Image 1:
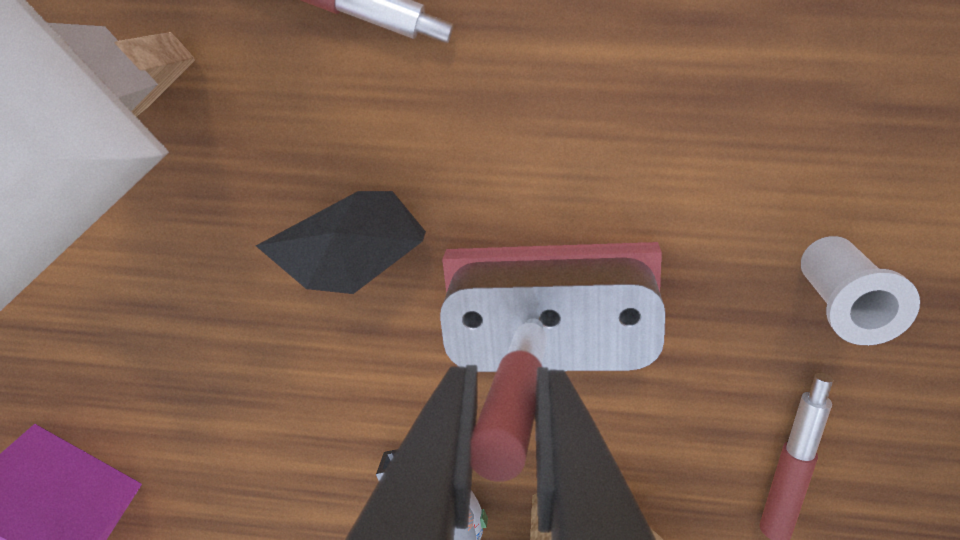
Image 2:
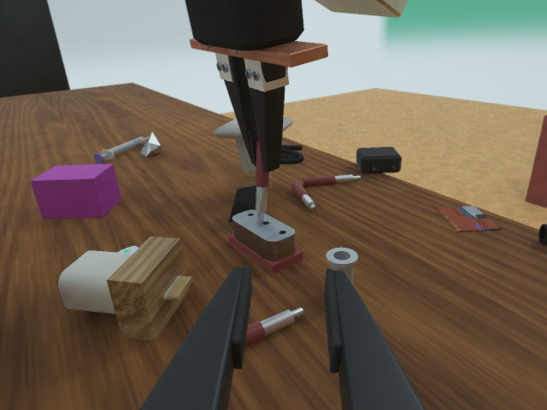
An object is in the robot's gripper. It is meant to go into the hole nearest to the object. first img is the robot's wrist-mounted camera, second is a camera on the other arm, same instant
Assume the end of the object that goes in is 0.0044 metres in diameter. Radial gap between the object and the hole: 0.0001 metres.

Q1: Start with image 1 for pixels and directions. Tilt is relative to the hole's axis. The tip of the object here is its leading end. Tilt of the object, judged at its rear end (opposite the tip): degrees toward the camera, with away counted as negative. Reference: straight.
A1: 10°
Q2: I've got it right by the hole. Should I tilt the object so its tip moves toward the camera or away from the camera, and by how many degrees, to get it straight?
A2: Tip toward the camera, 10°
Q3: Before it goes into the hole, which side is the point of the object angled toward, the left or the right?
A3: It's angled toward the right.
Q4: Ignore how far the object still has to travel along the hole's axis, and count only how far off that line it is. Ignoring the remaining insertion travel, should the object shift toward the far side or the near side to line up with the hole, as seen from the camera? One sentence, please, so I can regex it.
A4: It should shift toward the near side.
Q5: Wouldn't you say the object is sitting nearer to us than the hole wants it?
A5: No
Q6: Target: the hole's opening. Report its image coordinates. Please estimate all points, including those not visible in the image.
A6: (549, 318)
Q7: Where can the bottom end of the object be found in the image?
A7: (533, 326)
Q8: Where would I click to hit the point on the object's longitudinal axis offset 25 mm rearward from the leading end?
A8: (520, 371)
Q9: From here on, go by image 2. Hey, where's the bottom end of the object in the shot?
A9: (260, 221)
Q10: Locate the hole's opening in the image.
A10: (265, 222)
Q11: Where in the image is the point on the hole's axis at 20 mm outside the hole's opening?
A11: (263, 196)
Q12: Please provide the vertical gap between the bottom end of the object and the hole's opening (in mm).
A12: 0.5 mm
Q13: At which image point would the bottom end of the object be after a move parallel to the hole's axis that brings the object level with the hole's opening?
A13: (260, 221)
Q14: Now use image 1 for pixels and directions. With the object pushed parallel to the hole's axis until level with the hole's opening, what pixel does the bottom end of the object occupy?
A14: (533, 325)
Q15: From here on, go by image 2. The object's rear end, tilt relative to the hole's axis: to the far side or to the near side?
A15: Far side
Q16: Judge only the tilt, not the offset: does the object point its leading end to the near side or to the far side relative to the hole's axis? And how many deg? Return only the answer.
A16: Near side, 9°
